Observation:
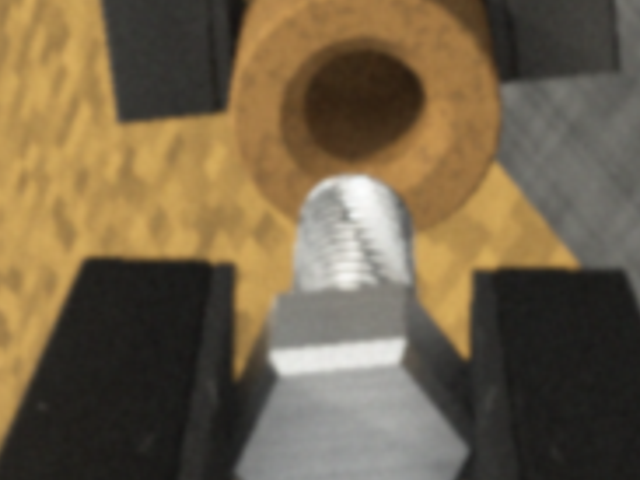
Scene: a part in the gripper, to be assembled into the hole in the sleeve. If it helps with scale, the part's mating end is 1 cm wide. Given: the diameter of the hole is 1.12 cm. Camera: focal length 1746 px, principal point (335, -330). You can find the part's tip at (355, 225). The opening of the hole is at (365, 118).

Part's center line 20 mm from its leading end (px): (353, 361)
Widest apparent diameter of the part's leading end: 113 px
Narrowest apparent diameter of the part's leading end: 104 px
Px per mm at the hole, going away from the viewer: 10.7
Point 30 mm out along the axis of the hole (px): (366, 302)
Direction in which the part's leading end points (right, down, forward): [0.02, -0.18, 0.98]
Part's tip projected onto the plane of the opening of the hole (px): (355, 184)
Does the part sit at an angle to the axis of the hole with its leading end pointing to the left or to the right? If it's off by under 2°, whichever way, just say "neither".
neither
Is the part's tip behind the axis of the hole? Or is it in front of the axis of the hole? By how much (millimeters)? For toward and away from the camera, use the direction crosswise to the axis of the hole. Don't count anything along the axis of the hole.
6.2 mm behind
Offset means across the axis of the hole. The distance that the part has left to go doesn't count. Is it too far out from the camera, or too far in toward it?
Too far out from the camera, 6.2 mm.
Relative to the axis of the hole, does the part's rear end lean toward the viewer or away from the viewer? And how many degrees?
0.0°
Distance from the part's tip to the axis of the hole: 6.3 mm
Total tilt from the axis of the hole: 0.3°
